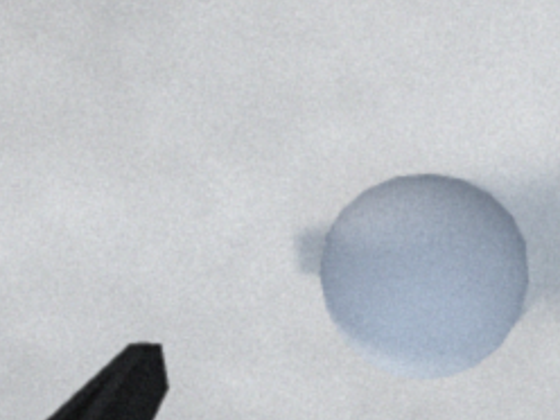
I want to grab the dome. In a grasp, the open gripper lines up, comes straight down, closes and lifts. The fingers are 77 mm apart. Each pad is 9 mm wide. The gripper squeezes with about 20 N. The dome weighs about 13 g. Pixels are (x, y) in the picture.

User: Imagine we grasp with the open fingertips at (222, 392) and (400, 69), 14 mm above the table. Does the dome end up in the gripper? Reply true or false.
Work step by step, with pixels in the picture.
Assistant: Way in: clear.
Between the pads: nothing. They close 5 mm to the side of it.
Answer: false
